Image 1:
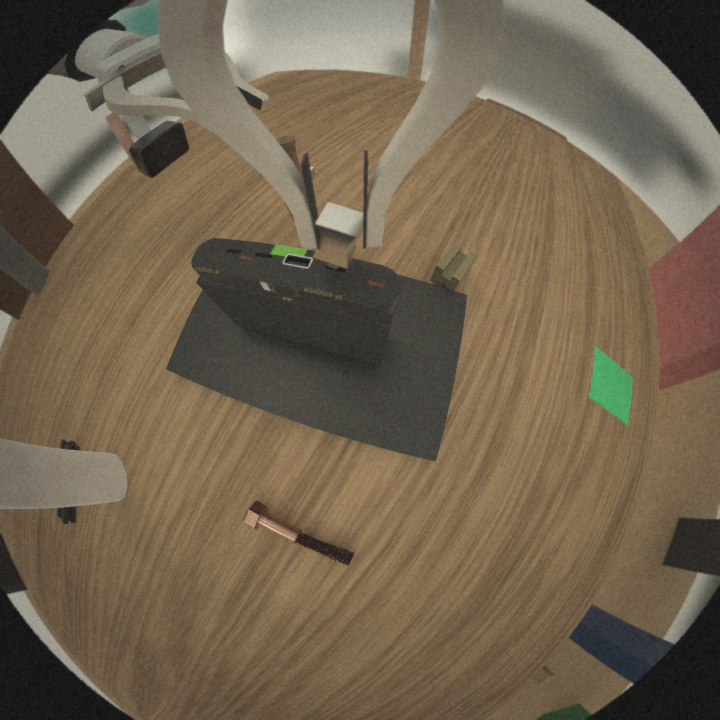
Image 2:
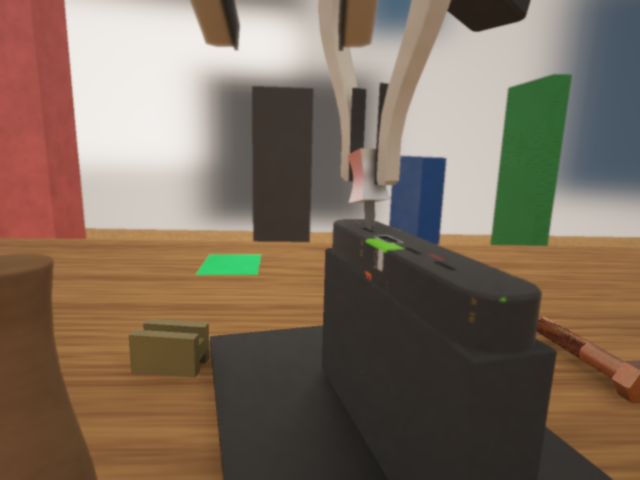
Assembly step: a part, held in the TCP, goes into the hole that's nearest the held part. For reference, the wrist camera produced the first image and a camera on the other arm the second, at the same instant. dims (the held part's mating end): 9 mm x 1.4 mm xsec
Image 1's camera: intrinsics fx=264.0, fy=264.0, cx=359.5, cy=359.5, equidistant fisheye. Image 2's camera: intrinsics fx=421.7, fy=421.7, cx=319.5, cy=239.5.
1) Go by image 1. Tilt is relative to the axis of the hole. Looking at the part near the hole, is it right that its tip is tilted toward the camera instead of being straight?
No
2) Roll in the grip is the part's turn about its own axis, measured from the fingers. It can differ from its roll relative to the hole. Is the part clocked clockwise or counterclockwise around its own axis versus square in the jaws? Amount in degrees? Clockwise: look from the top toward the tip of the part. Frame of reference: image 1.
clockwise, 17 deg
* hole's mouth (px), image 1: (335, 268)
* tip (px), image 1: (332, 267)
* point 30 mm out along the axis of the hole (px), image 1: (329, 220)
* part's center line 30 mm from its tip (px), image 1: (341, 222)
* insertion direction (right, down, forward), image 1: [0.00, 0.29, 0.96]
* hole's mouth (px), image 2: (368, 230)
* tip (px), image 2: (370, 229)
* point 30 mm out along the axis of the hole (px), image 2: (372, 157)
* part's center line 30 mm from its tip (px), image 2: (367, 157)
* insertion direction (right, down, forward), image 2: [-0.03, 0.98, 0.21]
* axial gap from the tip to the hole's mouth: 1 mm
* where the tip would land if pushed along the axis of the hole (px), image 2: (370, 230)
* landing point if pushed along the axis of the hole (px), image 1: (332, 267)
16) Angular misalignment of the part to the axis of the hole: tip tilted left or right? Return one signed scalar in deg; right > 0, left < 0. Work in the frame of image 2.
5
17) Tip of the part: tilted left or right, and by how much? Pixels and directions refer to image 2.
Right by 5°
